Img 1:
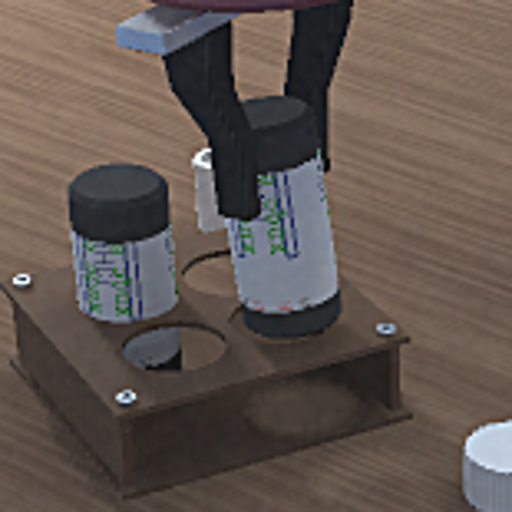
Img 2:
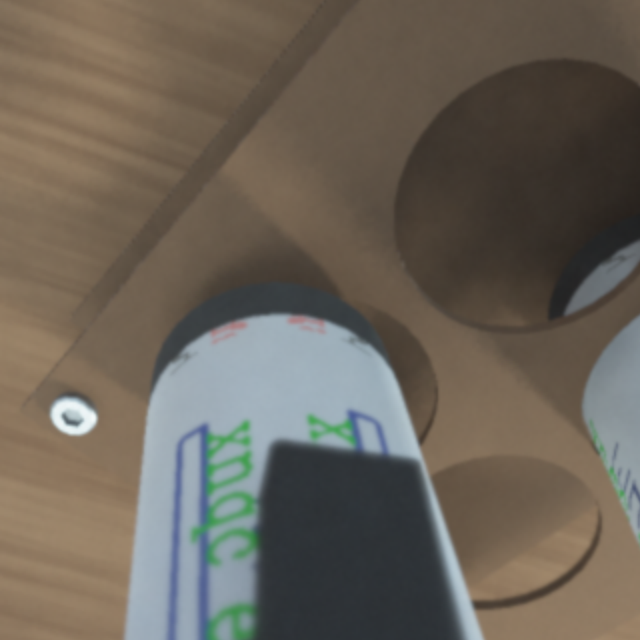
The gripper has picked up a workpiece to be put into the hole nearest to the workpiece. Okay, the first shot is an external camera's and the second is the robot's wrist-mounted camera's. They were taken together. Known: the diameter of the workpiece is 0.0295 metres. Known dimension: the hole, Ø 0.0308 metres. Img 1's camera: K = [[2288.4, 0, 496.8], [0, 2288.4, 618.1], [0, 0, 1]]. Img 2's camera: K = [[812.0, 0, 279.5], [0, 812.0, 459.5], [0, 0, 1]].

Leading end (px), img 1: [293, 320]
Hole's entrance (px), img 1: [281, 318]
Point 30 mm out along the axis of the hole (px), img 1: [276, 227]
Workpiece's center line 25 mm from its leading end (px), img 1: [281, 242]
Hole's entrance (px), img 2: [319, 403]
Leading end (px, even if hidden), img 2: [271, 383]
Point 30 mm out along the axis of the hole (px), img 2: [316, 565]
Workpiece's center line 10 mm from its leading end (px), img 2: [276, 430]
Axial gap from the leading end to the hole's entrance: 2.8 mm
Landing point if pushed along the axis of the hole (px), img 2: [272, 371]
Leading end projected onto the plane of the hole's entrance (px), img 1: [294, 328]
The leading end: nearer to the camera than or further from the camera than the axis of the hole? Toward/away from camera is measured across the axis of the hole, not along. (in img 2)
Nearer
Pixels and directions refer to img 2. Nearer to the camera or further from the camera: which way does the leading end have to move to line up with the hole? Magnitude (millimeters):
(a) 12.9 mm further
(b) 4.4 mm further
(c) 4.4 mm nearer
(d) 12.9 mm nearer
b
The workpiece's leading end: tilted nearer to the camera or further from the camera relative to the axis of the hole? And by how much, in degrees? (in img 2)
1° nearer
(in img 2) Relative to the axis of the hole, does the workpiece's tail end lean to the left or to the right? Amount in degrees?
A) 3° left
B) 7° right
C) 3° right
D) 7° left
B
